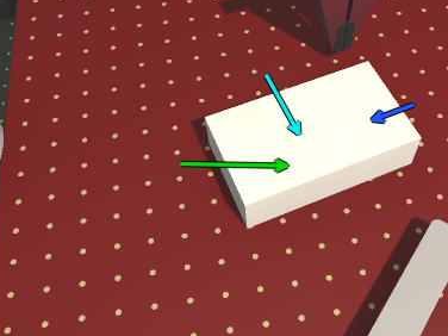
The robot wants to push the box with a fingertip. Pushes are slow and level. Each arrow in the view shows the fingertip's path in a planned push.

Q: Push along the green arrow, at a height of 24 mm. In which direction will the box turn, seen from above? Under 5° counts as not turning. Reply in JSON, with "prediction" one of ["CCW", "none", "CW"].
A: {"prediction": "CCW"}
